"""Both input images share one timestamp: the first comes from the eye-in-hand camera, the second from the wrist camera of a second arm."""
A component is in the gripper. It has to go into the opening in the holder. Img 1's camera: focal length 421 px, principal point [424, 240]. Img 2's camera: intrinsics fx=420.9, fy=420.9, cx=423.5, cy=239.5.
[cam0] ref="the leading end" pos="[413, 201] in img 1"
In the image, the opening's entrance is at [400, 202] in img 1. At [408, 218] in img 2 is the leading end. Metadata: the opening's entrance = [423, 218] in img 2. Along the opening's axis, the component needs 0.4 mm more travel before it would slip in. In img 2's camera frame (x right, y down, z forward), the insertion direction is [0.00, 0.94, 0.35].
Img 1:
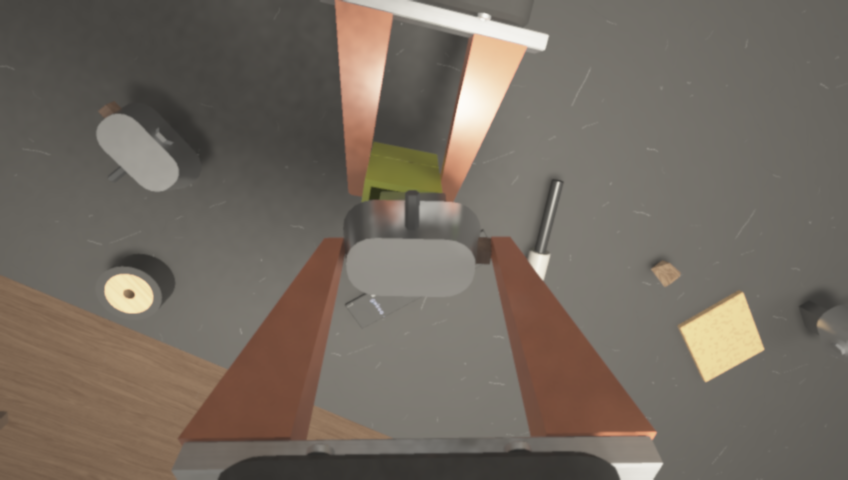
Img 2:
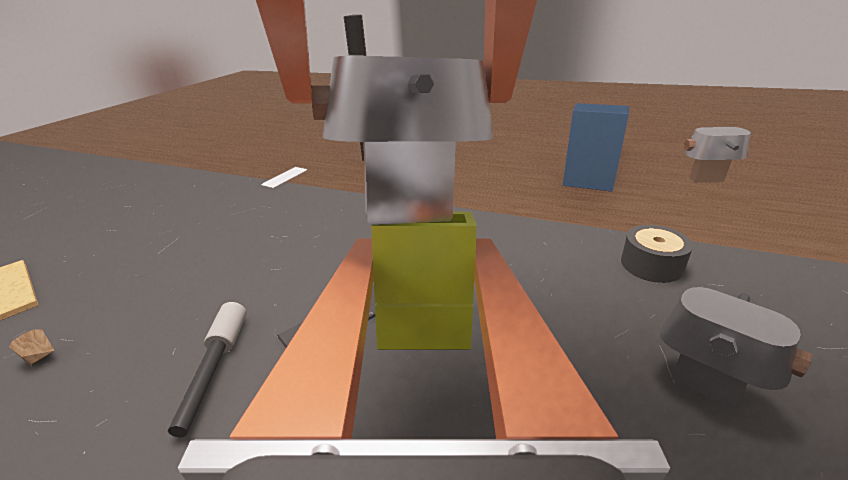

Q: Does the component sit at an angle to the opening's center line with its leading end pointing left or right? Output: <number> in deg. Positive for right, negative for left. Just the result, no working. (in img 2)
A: -1
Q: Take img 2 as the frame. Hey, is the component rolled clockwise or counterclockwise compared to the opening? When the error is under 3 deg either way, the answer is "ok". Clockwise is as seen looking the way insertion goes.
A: counterclockwise
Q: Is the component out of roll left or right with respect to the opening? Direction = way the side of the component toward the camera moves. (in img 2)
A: right
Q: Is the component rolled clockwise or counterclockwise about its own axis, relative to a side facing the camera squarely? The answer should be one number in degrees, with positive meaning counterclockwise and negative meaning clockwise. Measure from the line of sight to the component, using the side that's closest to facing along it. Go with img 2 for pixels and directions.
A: 9
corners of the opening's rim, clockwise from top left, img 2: [383, 213], [464, 213], [467, 223], [380, 223]
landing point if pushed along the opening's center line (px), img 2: [408, 219]
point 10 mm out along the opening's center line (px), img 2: [423, 186]
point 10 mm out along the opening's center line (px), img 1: [400, 214]
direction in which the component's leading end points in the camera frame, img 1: [-0.01, -0.54, 0.84]
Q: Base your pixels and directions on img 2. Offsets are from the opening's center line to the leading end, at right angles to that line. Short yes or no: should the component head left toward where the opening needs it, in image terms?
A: No
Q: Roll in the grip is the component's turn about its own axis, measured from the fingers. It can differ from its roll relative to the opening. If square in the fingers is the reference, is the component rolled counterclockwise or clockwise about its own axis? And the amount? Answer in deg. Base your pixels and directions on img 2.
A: clockwise, 2 deg
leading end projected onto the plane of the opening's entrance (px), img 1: [413, 201]
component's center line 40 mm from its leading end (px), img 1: [411, 259]
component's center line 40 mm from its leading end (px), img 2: [409, 79]
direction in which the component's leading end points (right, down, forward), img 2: [-0.02, 0.94, 0.34]
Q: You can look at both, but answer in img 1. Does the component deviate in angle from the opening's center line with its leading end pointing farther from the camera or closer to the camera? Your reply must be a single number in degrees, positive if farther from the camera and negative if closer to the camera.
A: 0
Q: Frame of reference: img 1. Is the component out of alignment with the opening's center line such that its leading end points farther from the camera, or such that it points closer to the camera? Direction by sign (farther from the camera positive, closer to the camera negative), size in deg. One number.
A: 0
